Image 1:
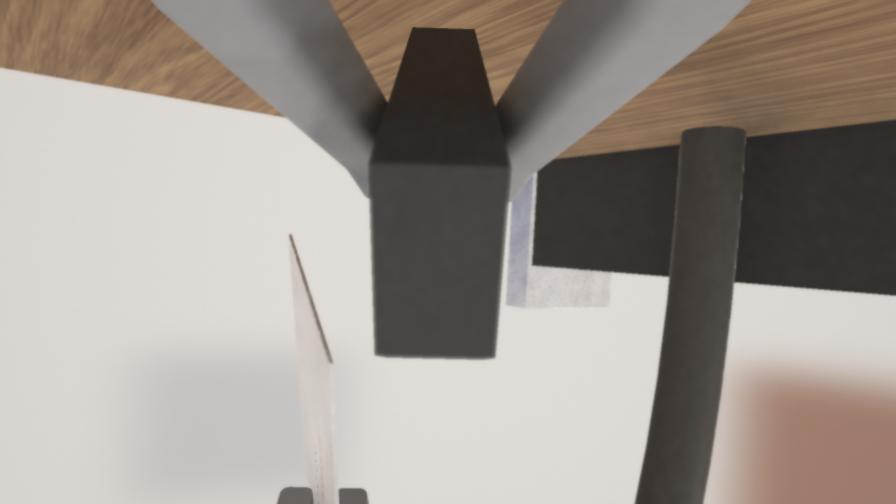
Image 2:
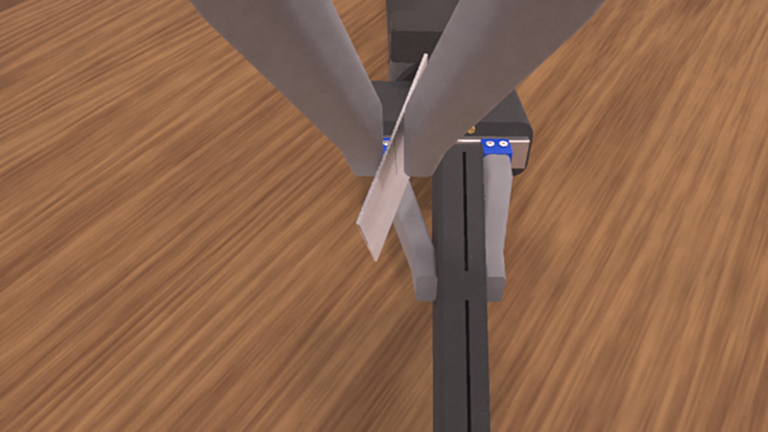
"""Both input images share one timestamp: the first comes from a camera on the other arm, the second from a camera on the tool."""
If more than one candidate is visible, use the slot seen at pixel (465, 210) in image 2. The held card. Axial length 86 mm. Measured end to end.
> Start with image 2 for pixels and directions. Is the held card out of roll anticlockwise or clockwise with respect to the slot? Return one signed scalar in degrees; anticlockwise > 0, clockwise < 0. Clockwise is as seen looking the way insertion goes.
-20
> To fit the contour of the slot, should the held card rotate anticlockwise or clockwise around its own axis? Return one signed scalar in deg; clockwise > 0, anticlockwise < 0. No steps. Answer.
-20
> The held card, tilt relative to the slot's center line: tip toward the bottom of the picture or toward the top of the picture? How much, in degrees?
1 degree up
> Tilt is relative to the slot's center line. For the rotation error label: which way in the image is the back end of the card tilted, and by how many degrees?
Left, 2°
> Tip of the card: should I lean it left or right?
Left.
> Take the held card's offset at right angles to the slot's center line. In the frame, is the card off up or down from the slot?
up
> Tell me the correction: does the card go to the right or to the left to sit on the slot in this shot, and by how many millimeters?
To the right, 30 millimeters
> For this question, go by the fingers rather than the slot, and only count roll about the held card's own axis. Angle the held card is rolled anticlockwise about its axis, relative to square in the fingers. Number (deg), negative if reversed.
-20
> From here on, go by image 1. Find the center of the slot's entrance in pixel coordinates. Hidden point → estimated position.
(444, 274)
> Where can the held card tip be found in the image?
(307, 288)
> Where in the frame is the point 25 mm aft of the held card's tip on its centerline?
(312, 376)
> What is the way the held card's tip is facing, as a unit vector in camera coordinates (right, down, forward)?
[0.06, -0.87, -0.48]
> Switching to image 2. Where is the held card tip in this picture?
(397, 204)
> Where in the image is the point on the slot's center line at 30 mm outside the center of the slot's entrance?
(475, 192)
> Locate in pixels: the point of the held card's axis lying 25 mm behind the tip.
(396, 190)
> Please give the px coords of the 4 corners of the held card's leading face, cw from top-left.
(417, 152), (419, 153), (377, 258), (375, 258)
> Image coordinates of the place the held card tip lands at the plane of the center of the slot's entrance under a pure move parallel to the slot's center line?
(397, 206)
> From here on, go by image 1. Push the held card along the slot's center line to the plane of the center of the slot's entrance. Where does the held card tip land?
(306, 273)
